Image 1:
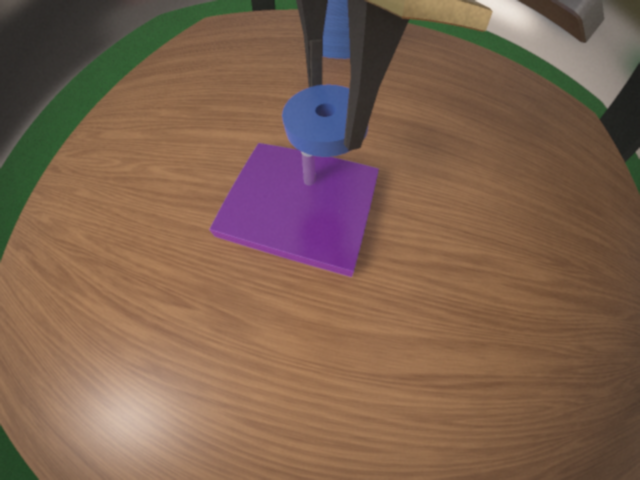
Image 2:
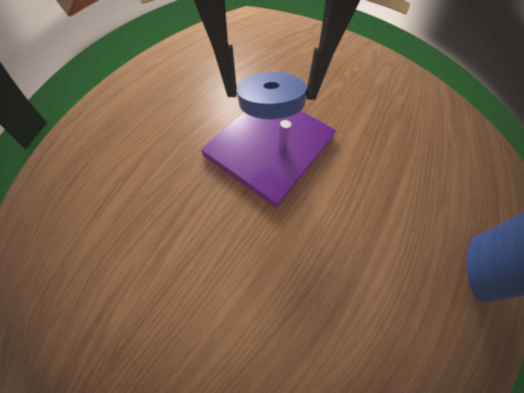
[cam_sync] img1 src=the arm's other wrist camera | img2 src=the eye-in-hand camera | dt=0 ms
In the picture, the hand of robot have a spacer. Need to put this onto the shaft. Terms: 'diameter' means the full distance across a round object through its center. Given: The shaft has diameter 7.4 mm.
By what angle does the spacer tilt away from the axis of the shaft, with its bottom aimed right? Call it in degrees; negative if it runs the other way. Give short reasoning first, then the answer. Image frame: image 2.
Bottom at (272, 100)
10 mm back along its center line: (271, 85)
If it were straight, that would be at (272, 86)
The difference has a component of 1.6 px left
At about 1.84 px/mm, that's 1.6 / 1.84 = 0.9 mm
Its upper end leans asin(0.9 / 10) = 5° that way, so its bottom points right
Answer: +5

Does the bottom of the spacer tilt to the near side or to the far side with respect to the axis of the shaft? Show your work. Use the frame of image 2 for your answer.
If it were straight, the spacer would be seen about 51° from end-on
It's seen about 58° from end-on
Its upper end leans 58 - 51 = 7° to the far side, so its bottom points to the near side
Answer: near side

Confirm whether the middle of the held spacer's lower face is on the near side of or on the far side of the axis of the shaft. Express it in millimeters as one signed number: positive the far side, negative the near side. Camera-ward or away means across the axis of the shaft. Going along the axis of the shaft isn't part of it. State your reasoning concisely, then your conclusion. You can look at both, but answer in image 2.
Image 2: bottom at (272, 100), shaft at (285, 123)
Image 1: bottom at (326, 125), shaft at (308, 151)
Let g be the gap along the axis, d the offset away from image 2's camera, and s the offset to the right in image 2
s ≈ -9.9 mm
In image 2 it looks 12.8 mm out along the axis: 0.71 g + 0.7 d + 0.03 s = 12.8
In image 1 it looks 9.2 mm across the axis (right is positive): -0.98 d - 0.2 s = 9.2
Solving: g = 25.7 mm, d = -7.4 mm
Answer: -7.4

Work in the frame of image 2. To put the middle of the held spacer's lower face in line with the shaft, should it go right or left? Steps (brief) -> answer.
Bottom at (272, 100), shaft at (285, 123)
Gap along the axis ≈ 25.7 mm
Pushed straight on, it lands at (270, 130)
Its miss has a component of 14.6 px left
Scale that way ≈ 1.48 px/mm
Offset = 14.6 / 1.48 = 9.9 mm
Answer: right
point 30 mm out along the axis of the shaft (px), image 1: (306, 109)
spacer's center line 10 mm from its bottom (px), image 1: (325, 110)
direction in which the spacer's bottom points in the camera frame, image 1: [0.08, 0.30, 0.95]
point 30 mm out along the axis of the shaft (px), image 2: (290, 89)
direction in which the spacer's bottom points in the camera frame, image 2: [0.07, 0.51, 0.86]
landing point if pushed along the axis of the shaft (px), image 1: (325, 161)

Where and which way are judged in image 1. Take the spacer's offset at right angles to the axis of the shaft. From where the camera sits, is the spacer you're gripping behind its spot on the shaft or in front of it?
In front

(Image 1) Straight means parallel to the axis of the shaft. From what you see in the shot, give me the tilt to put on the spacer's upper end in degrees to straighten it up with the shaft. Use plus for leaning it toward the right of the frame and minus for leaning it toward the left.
5°

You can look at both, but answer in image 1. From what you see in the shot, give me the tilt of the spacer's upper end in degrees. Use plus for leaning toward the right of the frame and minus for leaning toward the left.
-5°

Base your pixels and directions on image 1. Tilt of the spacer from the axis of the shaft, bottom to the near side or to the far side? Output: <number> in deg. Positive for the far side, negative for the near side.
+7
